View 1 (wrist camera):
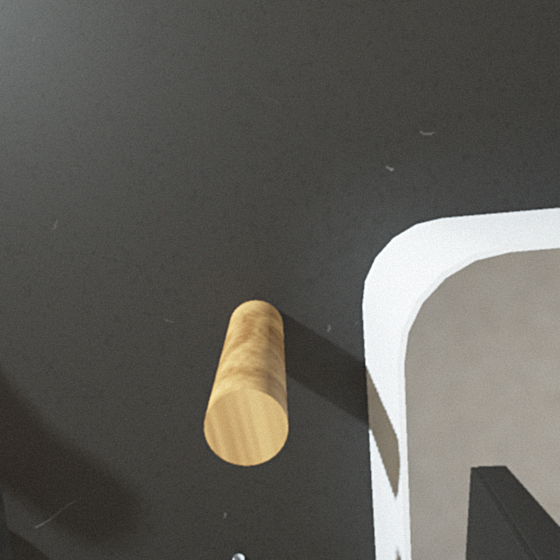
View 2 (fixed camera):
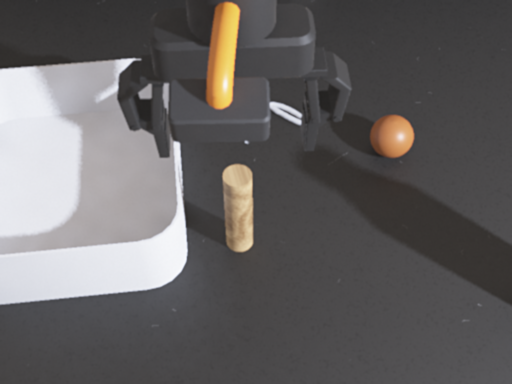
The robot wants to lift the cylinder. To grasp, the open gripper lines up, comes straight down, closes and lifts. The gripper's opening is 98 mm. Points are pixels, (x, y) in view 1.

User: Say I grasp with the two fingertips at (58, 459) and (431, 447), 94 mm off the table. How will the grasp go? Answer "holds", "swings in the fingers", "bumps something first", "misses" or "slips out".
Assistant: misses
